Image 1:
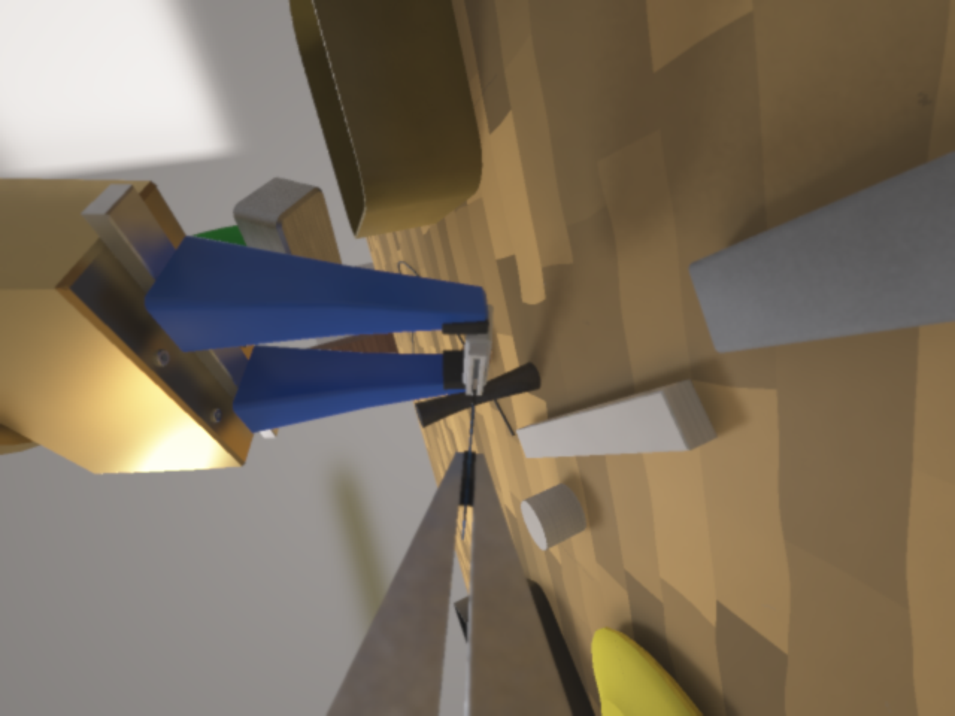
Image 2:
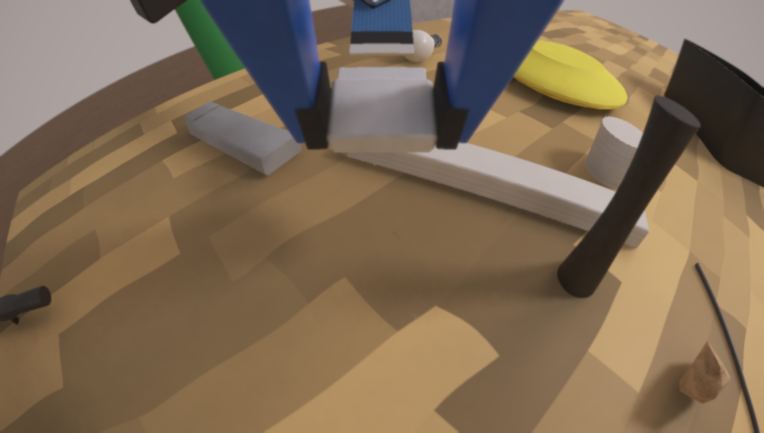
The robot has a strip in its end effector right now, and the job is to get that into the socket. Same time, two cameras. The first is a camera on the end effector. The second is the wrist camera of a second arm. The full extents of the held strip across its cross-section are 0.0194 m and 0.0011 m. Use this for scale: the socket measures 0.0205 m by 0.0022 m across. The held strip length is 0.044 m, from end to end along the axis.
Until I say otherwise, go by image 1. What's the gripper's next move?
It's lined up and straight, so slide it straight in.
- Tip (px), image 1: (474, 395)
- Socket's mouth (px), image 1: (475, 376)
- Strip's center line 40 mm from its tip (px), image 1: (464, 516)
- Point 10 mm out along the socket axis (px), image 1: (473, 400)
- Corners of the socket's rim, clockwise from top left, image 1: (474, 358), (480, 359), (477, 393), (471, 392)
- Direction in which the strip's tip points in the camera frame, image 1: [0.06, -0.78, 0.62]
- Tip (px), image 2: (381, 54)
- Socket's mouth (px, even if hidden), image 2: (381, 73)
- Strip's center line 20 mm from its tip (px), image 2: (381, 13)
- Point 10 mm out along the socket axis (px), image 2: (381, 49)
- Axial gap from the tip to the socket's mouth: 8 mm
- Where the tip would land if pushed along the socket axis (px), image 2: (381, 73)
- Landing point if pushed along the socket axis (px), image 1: (475, 376)
